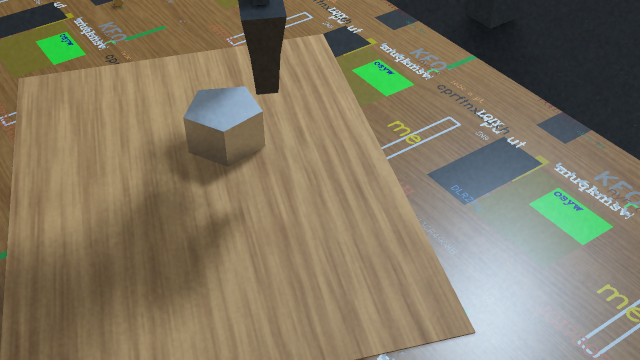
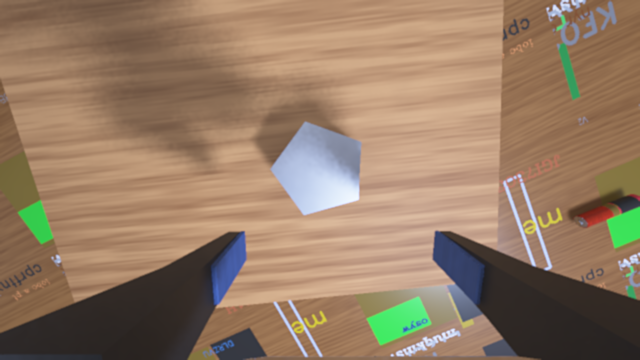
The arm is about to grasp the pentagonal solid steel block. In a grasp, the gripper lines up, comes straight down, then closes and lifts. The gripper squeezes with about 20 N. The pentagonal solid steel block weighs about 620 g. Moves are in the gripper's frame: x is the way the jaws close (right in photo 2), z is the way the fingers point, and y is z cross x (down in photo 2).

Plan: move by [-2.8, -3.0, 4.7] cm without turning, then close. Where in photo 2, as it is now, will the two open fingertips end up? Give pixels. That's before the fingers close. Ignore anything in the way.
[225, 171] and [362, 171]

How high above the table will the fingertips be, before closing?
2.5 cm

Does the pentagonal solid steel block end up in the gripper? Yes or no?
Yes

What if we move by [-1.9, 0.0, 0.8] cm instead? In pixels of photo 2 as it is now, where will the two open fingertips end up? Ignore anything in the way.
[213, 238] and [389, 238]

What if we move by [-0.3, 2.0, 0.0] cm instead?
[243, 281] and [424, 280]

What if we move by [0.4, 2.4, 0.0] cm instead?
[255, 289] and [436, 289]

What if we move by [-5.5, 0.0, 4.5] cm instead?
[186, 215] and [321, 215]

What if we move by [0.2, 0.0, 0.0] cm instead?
[249, 245] and [436, 245]

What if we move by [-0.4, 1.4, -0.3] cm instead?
[238, 273] and [426, 273]

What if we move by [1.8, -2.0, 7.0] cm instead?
[296, 181] and [414, 181]
